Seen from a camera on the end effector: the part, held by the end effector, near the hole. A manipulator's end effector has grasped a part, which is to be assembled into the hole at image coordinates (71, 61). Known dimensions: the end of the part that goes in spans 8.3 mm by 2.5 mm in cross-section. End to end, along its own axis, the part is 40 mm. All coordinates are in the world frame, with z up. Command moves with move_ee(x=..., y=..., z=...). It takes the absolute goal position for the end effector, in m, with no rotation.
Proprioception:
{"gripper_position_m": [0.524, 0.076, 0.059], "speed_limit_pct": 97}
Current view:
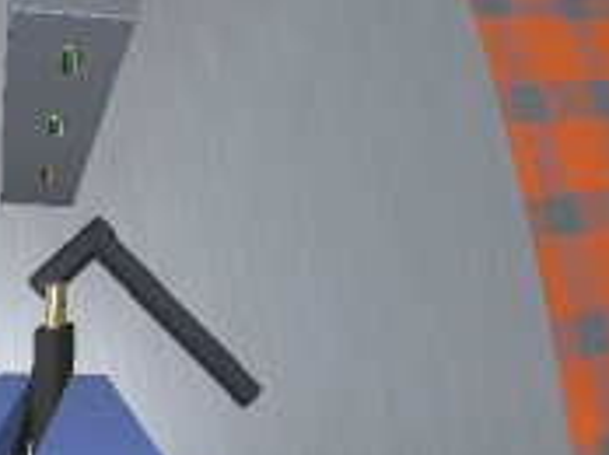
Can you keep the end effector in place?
move_ee(x=0.524, y=0.076, z=0.059)
